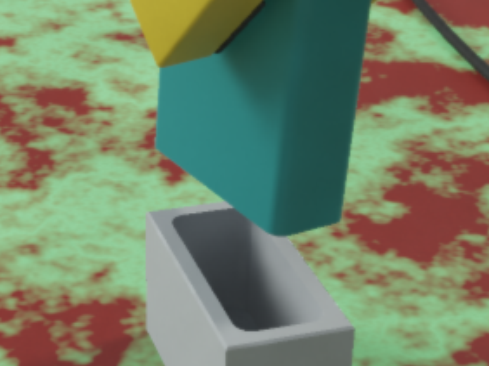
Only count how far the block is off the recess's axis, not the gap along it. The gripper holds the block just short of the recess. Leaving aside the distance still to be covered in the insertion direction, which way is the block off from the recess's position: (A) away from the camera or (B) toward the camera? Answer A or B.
A
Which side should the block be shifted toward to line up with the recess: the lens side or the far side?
the lens side
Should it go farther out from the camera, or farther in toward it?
Farther in toward the camera, 6.5 mm.
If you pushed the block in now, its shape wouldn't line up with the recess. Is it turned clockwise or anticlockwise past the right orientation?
It's turned anticlockwise past it.
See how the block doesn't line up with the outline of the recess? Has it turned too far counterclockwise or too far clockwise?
counterclockwise
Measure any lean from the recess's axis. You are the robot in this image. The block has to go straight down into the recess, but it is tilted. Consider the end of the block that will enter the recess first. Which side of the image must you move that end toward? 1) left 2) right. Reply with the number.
2
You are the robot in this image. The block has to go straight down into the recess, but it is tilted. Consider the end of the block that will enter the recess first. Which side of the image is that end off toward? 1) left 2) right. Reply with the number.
1
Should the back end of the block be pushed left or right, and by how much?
Left, 3°
